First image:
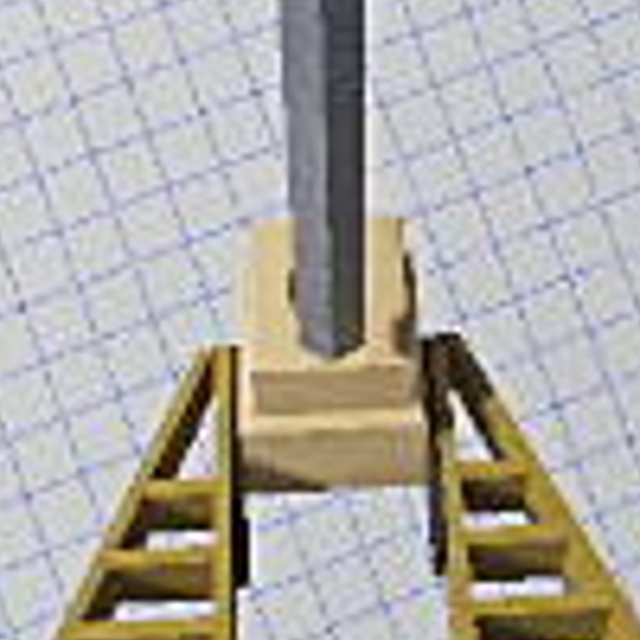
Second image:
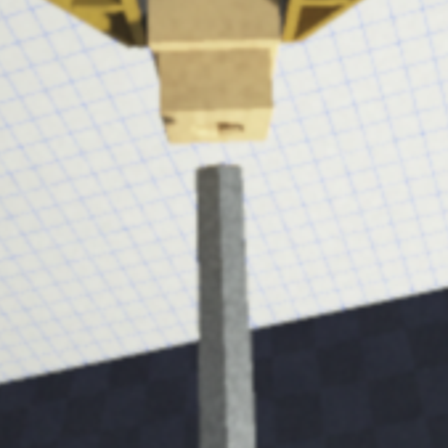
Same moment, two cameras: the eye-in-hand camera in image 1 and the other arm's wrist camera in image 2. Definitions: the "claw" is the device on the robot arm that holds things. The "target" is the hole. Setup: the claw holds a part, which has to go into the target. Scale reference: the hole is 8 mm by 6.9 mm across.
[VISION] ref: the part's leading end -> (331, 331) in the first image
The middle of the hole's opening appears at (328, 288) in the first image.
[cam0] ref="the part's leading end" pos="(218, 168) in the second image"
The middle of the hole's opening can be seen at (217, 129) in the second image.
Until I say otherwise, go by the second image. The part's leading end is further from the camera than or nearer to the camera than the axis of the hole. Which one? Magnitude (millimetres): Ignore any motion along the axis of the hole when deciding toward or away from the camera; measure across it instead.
Nearer, 10 mm
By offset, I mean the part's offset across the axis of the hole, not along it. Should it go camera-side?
No.
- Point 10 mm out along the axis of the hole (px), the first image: (326, 237)
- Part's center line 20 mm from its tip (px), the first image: (327, 220)
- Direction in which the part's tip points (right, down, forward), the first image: [-0.01, 0.67, 0.74]
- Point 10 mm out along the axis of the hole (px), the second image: (219, 192)
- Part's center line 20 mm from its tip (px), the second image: (223, 317)
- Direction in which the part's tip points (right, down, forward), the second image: [-0.04, -0.93, 0.37]
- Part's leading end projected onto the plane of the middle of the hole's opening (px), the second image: (216, 111)
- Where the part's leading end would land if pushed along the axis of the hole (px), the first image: (332, 372)
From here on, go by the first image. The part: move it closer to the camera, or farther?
Farther
